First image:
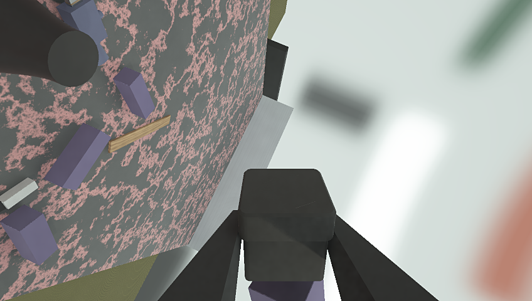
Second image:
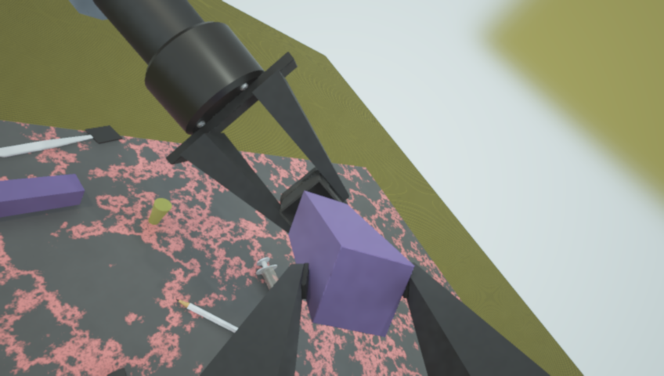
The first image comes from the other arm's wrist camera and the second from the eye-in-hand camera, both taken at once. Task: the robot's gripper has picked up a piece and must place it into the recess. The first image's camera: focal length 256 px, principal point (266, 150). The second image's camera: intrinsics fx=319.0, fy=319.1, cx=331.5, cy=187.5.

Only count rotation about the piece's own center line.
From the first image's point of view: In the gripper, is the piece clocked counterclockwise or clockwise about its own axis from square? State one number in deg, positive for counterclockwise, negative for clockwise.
21.0
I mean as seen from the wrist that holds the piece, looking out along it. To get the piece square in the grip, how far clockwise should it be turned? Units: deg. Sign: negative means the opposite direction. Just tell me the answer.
-21.0
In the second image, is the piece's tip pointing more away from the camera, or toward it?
Away
